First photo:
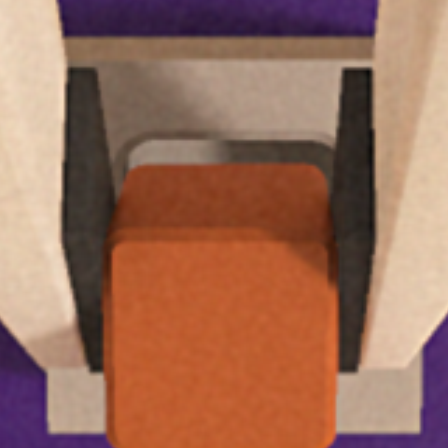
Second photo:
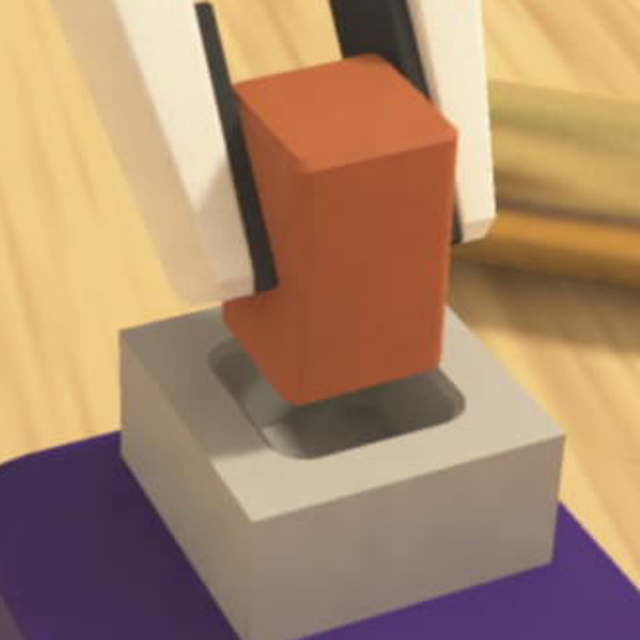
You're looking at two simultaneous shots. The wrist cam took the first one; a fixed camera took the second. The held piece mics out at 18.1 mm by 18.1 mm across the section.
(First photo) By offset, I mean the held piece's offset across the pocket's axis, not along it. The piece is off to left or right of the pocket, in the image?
Left
